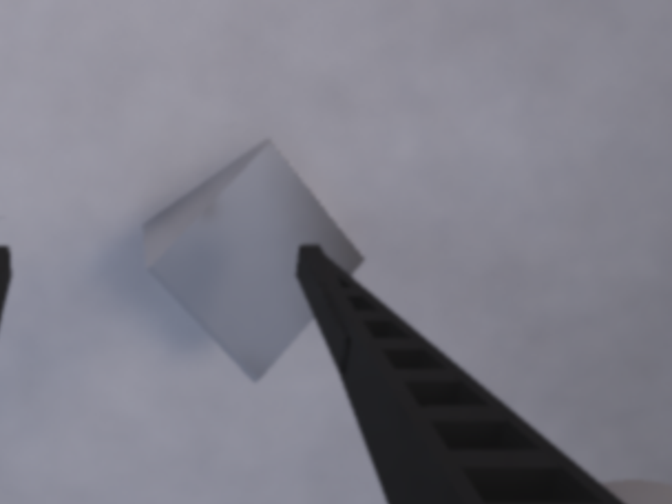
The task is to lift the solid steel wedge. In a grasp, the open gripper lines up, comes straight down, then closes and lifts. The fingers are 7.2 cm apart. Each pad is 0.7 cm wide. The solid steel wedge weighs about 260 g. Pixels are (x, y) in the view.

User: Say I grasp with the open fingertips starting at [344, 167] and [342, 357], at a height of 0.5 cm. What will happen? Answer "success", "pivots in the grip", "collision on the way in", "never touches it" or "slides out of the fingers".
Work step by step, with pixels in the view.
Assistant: Way in: clear.
The fingers overlap it by 0.4 cm from their tips.
They meet a corner or a slope.
That's too steep for friction to hold.
Answer: slides out of the fingers
